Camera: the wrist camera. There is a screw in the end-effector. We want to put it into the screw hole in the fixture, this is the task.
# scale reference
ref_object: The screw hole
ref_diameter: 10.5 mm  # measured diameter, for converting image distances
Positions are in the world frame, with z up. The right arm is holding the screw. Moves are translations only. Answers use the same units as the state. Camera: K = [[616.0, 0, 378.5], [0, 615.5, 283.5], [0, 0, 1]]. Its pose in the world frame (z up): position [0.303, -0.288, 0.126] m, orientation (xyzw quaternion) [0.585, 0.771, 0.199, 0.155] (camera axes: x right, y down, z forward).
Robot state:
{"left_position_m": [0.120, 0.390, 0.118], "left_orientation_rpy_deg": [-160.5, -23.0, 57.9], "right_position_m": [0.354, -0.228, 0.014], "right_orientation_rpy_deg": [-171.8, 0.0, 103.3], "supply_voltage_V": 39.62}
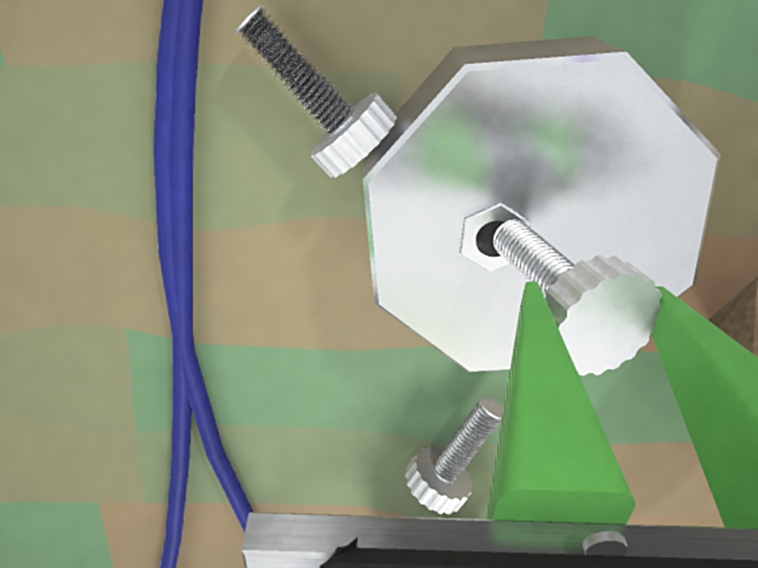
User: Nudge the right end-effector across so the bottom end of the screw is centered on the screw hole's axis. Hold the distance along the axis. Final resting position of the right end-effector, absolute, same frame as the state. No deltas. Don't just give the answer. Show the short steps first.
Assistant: Now at [0.354, -0.228, 0.014]
Move by [0.003, -0.002, 0.000]
x: 0.354 + 0.003 = 0.357
y: -0.228 - 0.002 = -0.230
z: 0.014 + 0.000 = 0.014
Answer: [0.357, -0.230, 0.014]
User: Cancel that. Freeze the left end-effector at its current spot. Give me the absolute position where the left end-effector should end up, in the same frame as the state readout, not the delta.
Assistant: [0.120, 0.390, 0.118]
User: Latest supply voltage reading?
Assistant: 39.62 V
